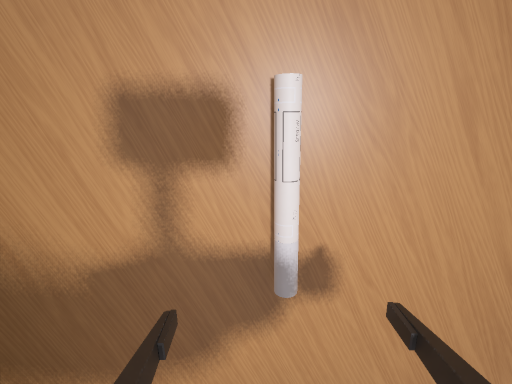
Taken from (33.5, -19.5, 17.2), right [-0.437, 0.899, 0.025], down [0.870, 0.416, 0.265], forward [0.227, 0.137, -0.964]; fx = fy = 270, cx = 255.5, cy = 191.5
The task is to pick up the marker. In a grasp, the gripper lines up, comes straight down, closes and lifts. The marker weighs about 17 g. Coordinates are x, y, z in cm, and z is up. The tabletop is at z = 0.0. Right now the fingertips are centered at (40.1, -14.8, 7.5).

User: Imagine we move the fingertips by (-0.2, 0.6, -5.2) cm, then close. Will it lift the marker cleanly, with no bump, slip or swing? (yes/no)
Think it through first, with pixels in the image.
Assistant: Open fingertips: (210, 256) and (354, 251)
Their height above the table: 2.3 cm
Way in: clear.
Between the pads: nothing. They close 0.6 cm short of it.
Answer: no

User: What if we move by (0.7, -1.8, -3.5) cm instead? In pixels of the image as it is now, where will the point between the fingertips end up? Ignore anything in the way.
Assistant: (239, 266)

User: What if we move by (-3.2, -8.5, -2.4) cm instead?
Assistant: (137, 151)

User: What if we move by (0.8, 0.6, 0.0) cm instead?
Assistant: (285, 332)
